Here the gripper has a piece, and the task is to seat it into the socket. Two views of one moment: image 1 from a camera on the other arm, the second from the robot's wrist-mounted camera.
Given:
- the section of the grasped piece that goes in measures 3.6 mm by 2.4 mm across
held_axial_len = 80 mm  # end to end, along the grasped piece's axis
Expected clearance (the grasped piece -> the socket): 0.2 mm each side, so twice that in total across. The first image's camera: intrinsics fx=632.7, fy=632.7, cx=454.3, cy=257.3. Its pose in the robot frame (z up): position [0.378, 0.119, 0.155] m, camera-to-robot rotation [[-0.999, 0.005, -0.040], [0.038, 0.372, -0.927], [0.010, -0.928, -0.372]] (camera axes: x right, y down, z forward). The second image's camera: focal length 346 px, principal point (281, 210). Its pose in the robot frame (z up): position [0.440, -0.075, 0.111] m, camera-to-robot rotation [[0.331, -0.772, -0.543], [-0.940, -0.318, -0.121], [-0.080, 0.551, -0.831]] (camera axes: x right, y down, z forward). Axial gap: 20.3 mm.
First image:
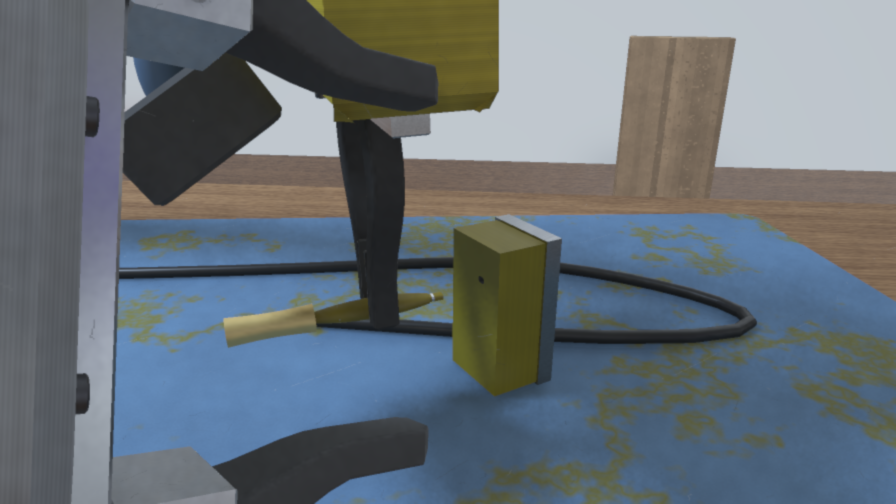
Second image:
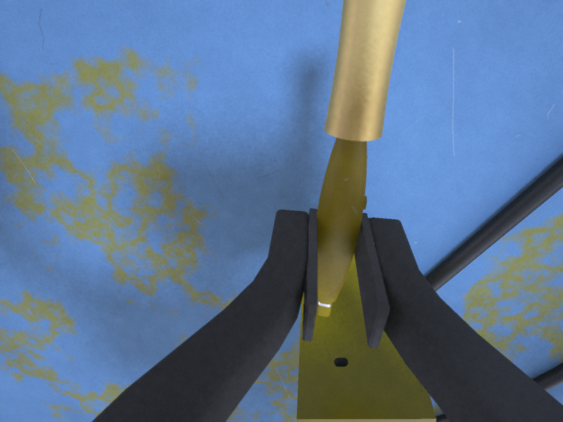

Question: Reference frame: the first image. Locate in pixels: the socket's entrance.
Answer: (481, 279)

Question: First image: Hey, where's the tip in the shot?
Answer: (442, 295)

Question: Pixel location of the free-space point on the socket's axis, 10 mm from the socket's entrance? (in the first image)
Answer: (460, 285)

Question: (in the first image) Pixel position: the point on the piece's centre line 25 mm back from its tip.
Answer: (379, 306)

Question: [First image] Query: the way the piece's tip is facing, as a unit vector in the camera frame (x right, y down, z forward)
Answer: [0.95, -0.15, 0.29]

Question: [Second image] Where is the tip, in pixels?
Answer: (323, 312)

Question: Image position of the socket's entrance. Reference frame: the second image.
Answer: (341, 362)

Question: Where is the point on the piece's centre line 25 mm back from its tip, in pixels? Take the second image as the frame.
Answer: (335, 236)

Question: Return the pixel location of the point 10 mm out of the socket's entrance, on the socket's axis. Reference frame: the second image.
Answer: (338, 340)

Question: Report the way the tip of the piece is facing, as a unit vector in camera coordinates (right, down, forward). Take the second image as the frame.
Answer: [-0.05, 0.85, 0.52]

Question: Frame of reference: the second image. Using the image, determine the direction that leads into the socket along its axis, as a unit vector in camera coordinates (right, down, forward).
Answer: [0.17, 0.83, 0.53]

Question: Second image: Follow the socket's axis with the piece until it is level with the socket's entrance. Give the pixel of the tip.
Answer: (330, 359)

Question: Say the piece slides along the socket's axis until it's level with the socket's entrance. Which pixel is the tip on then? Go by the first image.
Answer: (485, 285)

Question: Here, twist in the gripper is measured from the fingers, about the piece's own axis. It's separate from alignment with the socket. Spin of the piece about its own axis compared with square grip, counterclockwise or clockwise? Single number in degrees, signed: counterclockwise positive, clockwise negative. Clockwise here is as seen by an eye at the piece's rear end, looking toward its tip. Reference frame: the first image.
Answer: -7

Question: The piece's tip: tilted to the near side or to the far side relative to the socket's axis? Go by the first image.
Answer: Near side

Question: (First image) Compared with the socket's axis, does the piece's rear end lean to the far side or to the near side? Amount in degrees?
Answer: 12 deg to the far side

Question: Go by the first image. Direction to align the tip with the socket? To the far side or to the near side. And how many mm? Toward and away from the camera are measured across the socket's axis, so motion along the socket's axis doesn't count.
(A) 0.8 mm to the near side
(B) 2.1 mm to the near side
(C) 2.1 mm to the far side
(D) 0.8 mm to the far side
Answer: C

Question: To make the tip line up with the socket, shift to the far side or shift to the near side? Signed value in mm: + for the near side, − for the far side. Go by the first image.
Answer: -2.1

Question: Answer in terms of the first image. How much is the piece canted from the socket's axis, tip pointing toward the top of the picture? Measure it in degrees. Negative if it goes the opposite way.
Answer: -4

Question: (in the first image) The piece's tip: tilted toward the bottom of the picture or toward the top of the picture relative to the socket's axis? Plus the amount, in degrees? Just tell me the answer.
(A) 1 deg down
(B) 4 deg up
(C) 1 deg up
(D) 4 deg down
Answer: D
